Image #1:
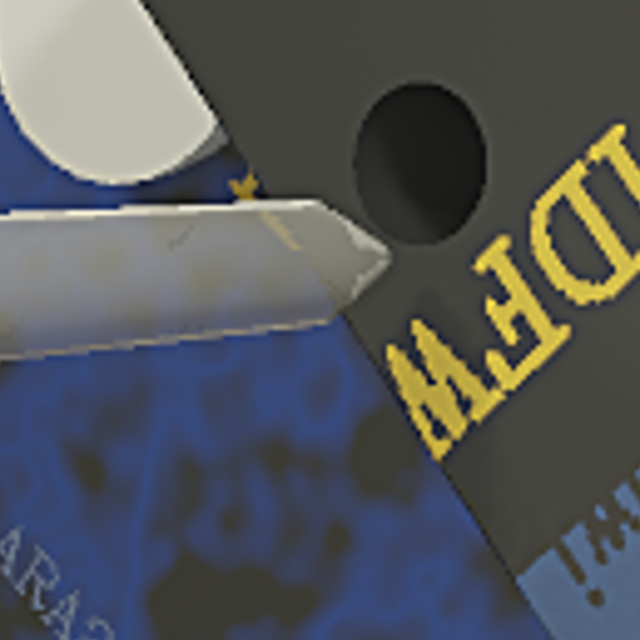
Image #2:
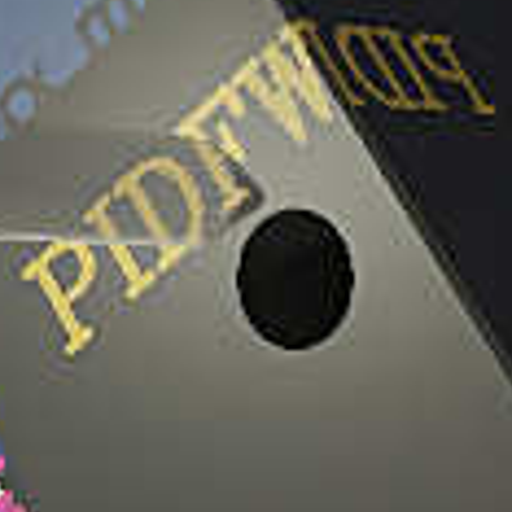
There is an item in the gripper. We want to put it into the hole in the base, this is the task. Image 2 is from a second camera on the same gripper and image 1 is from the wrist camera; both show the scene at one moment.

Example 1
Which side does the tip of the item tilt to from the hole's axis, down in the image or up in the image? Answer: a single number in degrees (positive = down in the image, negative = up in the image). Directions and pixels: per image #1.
-3

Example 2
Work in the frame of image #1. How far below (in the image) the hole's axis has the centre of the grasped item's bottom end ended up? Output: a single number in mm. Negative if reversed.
6.6

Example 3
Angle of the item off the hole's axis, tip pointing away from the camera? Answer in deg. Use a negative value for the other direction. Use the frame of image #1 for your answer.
0

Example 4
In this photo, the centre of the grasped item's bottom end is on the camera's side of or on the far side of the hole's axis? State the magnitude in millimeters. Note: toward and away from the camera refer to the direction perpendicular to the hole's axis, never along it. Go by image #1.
0.5 mm to the camera's side
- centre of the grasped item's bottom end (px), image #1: (377,257)
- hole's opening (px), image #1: (419,164)
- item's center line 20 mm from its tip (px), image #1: (177,273)
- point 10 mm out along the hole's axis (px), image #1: (330,159)
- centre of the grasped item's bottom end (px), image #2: (253,197)
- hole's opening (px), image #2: (294,279)
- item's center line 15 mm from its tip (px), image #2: (127,187)
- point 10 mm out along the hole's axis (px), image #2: (215,283)
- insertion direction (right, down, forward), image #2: [0.40, 0.04, 0.91]
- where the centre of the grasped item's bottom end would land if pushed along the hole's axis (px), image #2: (294,197)
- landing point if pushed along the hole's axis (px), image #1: (423,258)

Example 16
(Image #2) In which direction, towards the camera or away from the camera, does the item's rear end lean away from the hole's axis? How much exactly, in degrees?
1 degree towards
